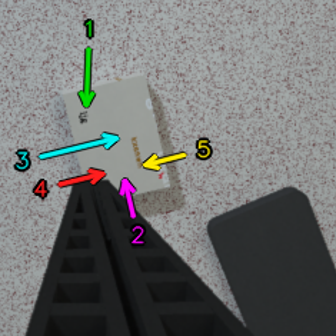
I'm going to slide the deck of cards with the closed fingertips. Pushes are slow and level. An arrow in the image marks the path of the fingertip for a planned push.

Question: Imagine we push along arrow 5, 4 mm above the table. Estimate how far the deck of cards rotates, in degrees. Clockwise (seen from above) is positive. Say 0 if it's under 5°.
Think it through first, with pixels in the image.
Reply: The push goes from (184, 155) to (145, 165).
In the image, it goes mostly left.
The center of mass is at (115, 138).
The push's line passes below the center of mass.
Pushing left, below the center of mass, turns it clockwise.
Answer: 17
